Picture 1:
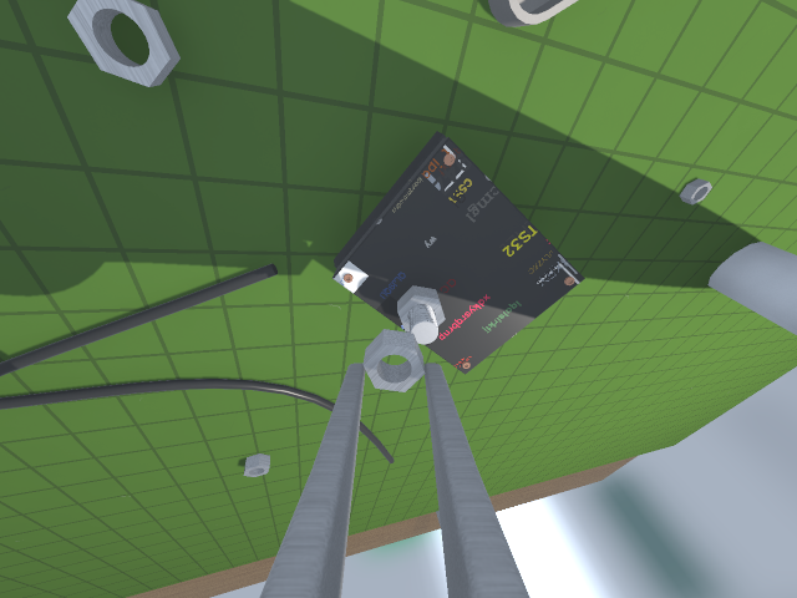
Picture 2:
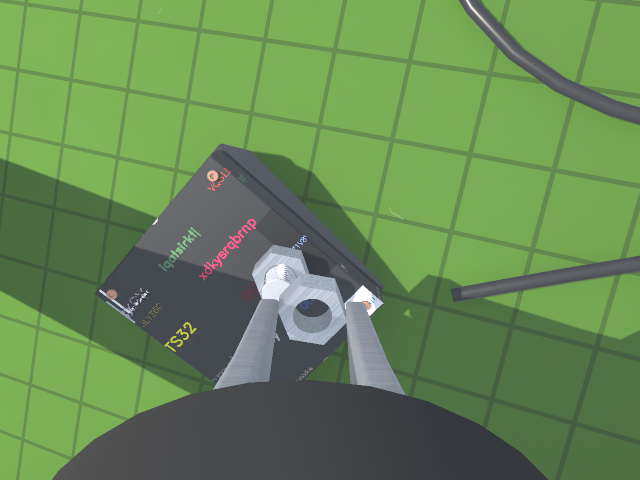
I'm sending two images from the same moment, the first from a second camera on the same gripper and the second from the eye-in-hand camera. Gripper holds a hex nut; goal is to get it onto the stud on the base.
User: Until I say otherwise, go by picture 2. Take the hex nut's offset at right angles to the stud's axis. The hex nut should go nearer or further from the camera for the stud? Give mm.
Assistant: Further, 3.2 mm.
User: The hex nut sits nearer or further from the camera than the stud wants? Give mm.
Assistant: Nearer, 3.2 mm.
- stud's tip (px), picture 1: [424, 333]
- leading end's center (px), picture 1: [394, 352]
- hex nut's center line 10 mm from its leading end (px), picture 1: [394, 368]
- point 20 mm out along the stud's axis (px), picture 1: [429, 366]
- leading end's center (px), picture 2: [312, 300]
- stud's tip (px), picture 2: [278, 294]
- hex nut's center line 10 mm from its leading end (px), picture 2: [312, 315]
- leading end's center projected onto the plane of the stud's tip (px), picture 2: [312, 289]
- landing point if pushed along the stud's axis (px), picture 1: [394, 337]
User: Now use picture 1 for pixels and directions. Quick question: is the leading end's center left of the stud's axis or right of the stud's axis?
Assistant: left
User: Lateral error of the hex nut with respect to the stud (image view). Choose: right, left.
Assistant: Left
